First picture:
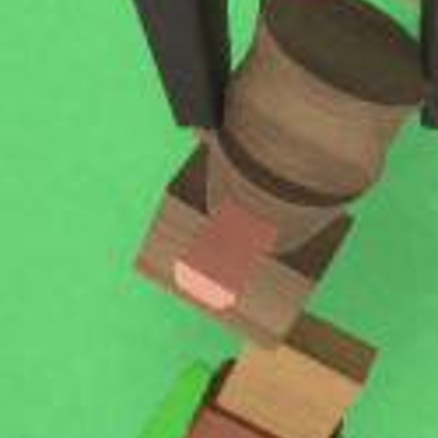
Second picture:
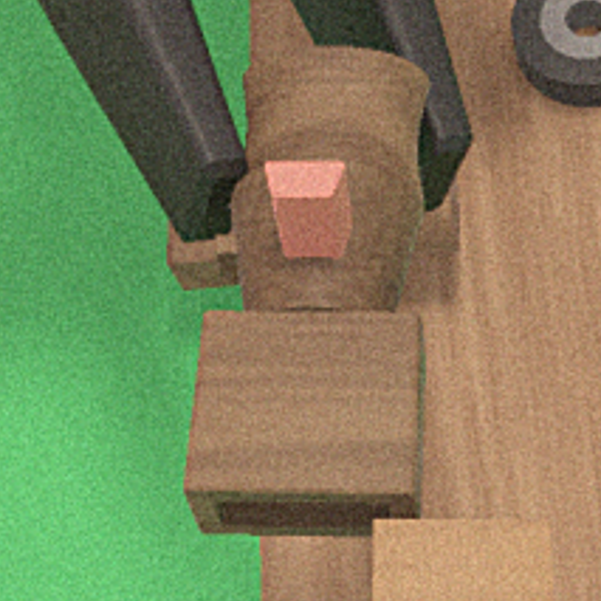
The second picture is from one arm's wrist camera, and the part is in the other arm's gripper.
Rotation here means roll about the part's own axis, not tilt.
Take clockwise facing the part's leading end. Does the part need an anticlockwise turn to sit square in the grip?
no
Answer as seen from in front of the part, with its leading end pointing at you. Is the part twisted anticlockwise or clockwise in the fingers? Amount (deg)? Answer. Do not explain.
anticlockwise, 23 degrees
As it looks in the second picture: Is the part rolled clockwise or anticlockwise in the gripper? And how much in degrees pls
anticlockwise, 23 degrees
